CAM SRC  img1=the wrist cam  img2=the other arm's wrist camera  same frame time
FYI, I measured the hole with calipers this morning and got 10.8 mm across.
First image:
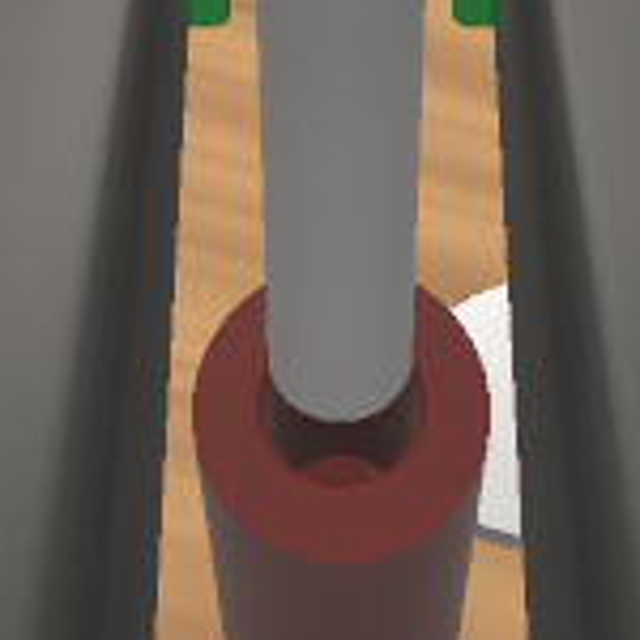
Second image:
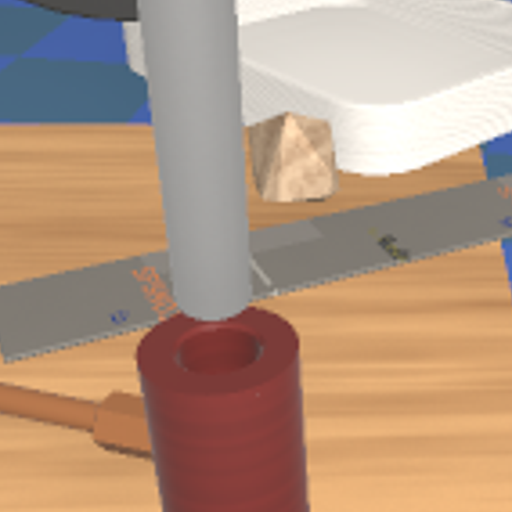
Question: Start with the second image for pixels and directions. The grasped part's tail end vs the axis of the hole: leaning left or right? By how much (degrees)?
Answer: right, 1°
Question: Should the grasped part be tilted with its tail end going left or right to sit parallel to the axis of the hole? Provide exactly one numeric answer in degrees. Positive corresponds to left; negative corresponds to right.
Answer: 1
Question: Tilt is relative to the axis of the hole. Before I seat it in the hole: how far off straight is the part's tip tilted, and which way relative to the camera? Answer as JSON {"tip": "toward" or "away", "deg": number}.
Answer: {"tip": "away", "deg": 11}
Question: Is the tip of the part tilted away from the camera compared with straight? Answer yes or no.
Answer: yes
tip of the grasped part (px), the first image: (340, 355)
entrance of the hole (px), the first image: (341, 405)
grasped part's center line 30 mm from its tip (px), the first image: (340, 41)
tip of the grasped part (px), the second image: (213, 294)
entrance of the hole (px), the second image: (218, 347)
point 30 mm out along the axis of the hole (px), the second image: (194, 134)
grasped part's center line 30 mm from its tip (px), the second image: (195, 89)
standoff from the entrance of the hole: 8 mm
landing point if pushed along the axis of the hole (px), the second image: (219, 347)
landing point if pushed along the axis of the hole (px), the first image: (340, 404)
